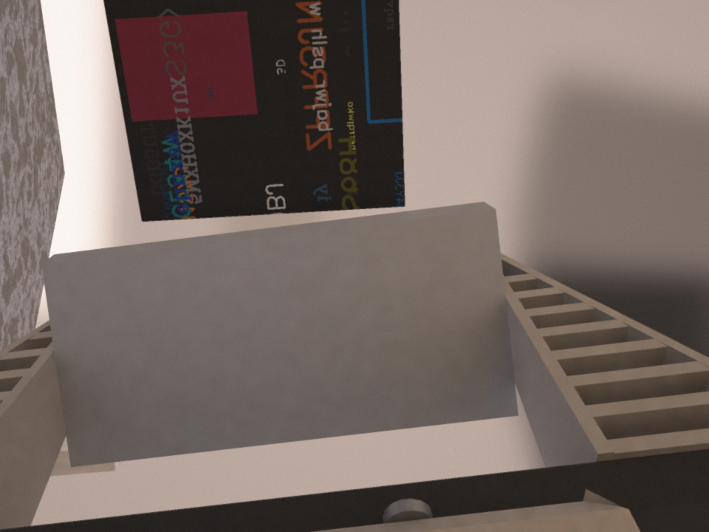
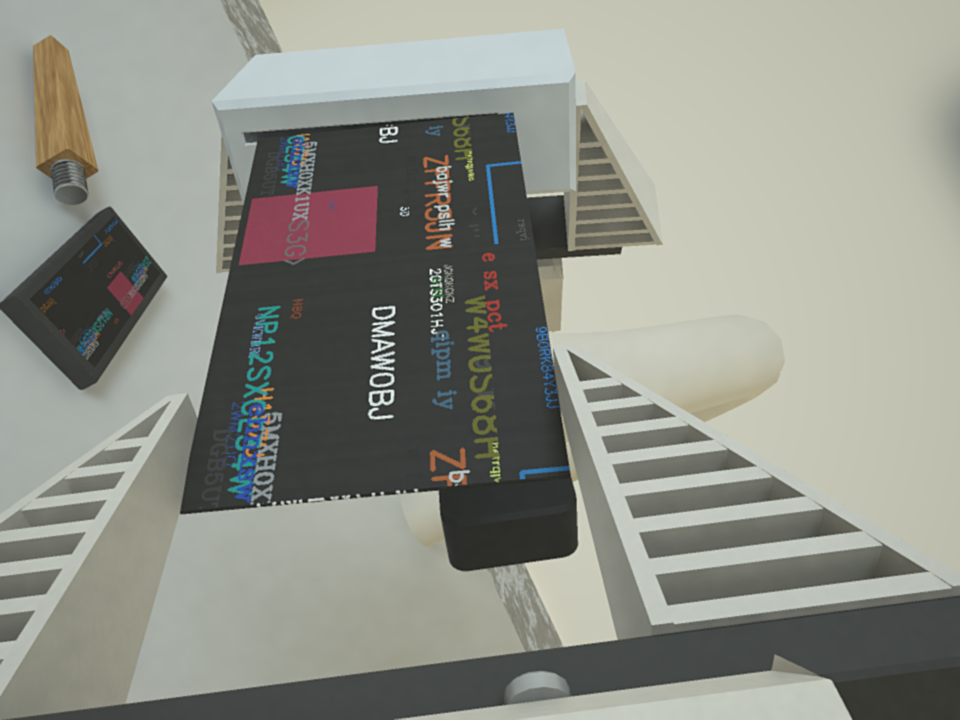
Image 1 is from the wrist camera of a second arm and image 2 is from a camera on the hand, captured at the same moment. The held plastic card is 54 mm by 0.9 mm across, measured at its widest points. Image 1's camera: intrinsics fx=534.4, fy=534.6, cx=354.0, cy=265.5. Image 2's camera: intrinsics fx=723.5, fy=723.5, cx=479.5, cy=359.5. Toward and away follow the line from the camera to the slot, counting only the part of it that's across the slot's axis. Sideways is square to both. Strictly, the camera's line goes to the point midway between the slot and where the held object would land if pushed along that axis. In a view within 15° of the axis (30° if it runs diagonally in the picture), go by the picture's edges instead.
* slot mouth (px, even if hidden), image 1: (254, 233)
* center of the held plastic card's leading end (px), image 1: (273, 214)
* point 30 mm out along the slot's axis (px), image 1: (235, 85)
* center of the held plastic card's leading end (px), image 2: (385, 127)
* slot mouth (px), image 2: (369, 128)
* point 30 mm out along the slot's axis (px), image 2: (345, 188)
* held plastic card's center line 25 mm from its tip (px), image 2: (382, 204)
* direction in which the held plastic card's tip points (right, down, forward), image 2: [-0.06, -0.78, 0.62]
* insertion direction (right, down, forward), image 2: [0.02, -0.61, 0.79]
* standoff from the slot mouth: 3.6 mm
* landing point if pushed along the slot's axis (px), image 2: (387, 121)
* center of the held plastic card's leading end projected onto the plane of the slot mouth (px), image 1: (275, 231)

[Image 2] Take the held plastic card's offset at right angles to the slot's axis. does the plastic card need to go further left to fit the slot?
yes

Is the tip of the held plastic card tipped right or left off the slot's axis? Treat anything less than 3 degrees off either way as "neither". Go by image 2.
left

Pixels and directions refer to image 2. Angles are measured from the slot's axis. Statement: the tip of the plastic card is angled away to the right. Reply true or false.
false

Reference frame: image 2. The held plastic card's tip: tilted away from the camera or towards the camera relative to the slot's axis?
towards

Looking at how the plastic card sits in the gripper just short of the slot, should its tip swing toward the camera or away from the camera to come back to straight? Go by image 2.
Its tip should swing 11° away from the camera.

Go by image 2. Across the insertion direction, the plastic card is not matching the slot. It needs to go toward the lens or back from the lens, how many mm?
Back from the lens, 3.3 mm.

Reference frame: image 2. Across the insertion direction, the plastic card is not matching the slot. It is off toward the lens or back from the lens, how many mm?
Toward the lens, 3.3 mm.
